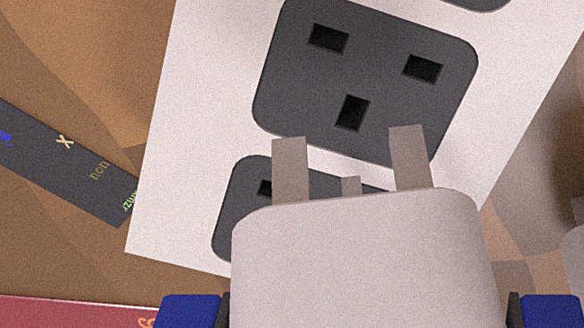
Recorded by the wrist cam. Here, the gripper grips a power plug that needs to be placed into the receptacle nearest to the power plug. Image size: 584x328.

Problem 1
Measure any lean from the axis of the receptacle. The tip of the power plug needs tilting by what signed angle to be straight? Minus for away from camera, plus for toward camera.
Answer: -15°
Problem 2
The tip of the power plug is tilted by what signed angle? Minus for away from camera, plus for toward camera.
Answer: +15°
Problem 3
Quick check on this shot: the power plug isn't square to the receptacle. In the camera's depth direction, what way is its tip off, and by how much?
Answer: Toward the camera, 15°
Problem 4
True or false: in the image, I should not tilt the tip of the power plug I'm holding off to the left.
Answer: True
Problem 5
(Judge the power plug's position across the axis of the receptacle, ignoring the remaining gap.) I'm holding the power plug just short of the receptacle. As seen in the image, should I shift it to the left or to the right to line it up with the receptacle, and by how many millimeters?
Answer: To the right, 0.8 mm
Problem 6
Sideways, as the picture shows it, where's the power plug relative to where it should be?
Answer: Too far left
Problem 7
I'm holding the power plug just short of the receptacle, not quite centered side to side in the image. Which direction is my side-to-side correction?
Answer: Rightward.
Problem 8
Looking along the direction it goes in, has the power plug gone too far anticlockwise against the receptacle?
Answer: Yes
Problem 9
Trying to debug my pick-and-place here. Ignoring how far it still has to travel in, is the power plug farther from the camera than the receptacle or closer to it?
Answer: Farther
